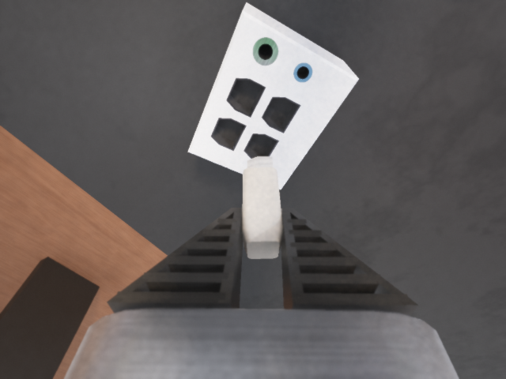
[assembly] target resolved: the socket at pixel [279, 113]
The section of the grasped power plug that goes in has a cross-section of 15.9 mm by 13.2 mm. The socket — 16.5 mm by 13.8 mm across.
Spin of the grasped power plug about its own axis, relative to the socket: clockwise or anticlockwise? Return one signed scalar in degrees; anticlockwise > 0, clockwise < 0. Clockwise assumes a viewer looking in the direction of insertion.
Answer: 27

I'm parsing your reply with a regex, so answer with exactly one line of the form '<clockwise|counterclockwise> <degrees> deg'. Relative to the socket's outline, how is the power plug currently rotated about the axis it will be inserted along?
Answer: counterclockwise 27 deg

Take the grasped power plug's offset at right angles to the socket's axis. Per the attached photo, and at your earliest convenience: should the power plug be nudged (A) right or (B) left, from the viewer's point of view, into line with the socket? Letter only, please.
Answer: A

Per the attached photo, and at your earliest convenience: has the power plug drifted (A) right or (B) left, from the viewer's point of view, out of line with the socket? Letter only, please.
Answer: B

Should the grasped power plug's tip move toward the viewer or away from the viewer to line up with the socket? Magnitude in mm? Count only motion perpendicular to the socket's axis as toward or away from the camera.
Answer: toward, 21.6 mm

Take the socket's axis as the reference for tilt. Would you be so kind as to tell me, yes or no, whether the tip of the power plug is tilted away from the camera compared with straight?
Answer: No

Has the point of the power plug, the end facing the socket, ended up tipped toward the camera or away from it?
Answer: Toward the camera

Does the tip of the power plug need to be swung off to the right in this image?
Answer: Yes.
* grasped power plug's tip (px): (259, 167)
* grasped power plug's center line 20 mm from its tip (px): (260, 196)
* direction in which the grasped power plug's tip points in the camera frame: [-0.03, -0.78, 0.63]
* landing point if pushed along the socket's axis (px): (259, 149)
